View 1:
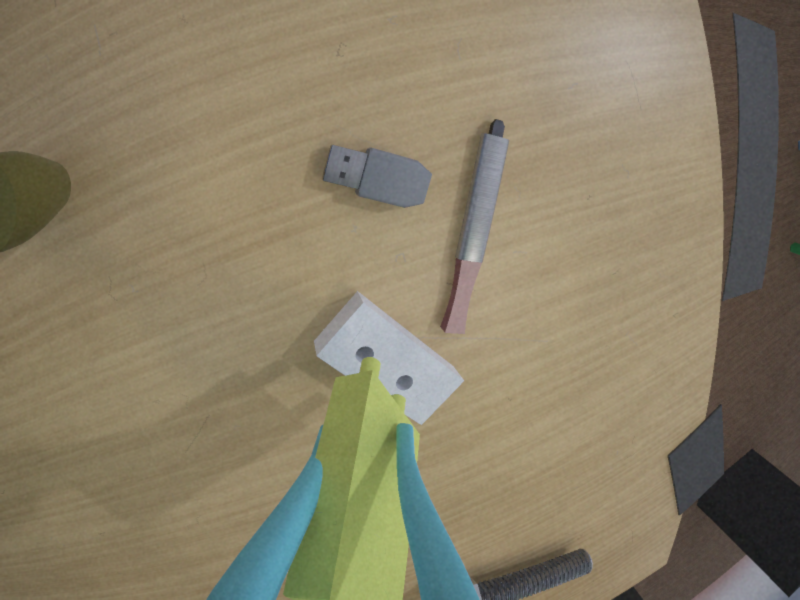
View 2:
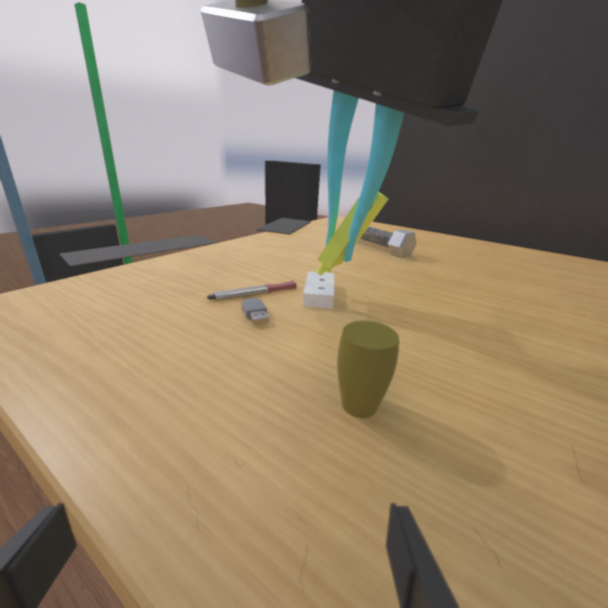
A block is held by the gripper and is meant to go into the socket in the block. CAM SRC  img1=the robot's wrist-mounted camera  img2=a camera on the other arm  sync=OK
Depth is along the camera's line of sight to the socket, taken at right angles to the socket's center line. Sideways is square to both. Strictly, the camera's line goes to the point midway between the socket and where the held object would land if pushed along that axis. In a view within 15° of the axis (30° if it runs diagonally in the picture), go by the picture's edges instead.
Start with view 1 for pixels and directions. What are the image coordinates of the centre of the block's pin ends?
(384, 381)
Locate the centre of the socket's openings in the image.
(385, 369)
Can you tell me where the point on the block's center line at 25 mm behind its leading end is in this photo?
(374, 446)
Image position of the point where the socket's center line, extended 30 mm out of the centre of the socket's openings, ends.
(407, 416)
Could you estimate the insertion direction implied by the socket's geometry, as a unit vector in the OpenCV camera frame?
[-0.25, -0.35, 0.90]
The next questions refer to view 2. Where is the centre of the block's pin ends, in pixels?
(323, 272)
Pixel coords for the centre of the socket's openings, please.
(322, 283)
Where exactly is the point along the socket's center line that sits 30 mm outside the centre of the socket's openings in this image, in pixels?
(324, 250)
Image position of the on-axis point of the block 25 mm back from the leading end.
(339, 247)
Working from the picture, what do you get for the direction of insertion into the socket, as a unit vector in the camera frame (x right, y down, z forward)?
[-0.05, 0.90, 0.43]
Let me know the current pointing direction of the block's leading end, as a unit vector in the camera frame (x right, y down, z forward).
[-0.52, 0.75, 0.41]
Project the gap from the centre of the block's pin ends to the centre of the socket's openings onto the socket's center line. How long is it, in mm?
12.4 mm
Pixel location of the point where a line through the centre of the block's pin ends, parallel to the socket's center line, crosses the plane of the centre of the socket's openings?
(321, 285)
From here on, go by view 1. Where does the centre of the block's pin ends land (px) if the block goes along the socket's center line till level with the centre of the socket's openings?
(377, 363)
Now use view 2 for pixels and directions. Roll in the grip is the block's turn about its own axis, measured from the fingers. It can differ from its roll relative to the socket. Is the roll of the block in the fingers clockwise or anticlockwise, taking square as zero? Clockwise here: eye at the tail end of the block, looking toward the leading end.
Anticlockwise
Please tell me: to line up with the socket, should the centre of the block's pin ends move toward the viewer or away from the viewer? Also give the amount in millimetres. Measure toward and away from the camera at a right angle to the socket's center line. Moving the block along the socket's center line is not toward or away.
Away, 4.0 mm
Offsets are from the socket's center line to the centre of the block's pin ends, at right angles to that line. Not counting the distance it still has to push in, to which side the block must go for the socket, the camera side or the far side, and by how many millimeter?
To the far side, 4.0 mm.
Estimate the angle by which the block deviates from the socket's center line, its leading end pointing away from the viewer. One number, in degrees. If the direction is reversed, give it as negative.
+1
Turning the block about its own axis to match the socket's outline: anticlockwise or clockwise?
Anticlockwise
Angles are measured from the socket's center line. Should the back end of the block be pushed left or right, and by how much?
Left, 29°
